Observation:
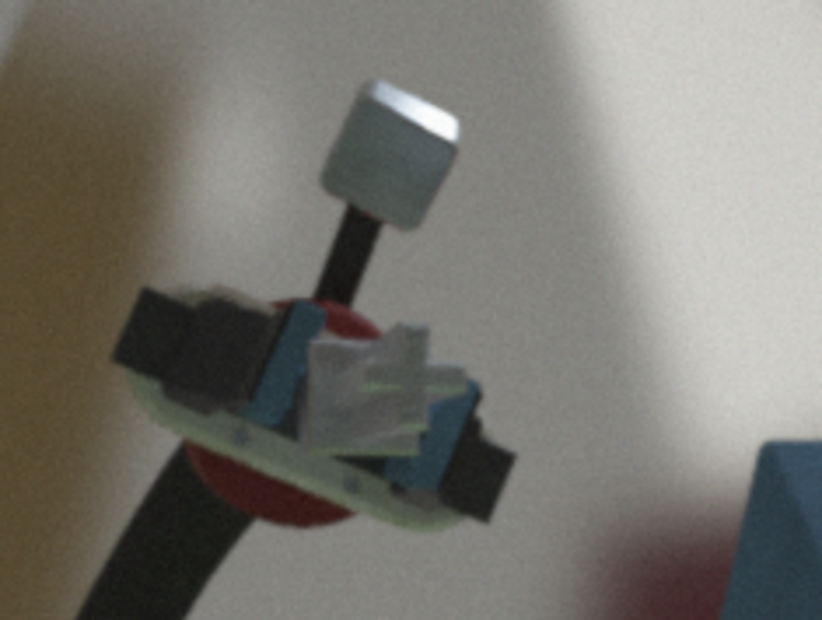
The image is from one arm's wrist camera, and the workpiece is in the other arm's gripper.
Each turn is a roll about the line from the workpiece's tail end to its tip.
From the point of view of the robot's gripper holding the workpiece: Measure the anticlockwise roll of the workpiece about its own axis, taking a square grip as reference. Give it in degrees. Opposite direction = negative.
-22
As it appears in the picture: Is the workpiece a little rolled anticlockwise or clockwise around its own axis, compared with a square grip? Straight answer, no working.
Anticlockwise
